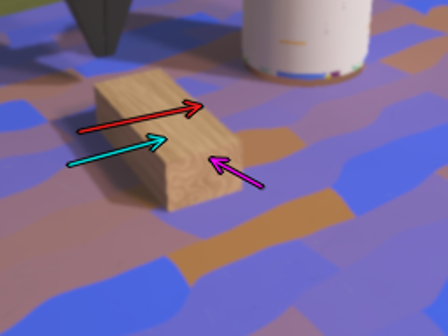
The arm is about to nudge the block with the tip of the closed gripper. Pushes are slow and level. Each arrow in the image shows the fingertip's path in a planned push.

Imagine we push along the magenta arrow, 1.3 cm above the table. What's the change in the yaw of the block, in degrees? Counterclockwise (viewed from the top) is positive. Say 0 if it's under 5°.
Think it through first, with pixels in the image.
The push goes from (261, 186) to (211, 159).
In the image, it goes mostly left.
The center of mass is at (163, 133).
The push's line passes through the center of mass.
Pushing left, through the center of mass, slides it with almost no turn.
Answer: 0
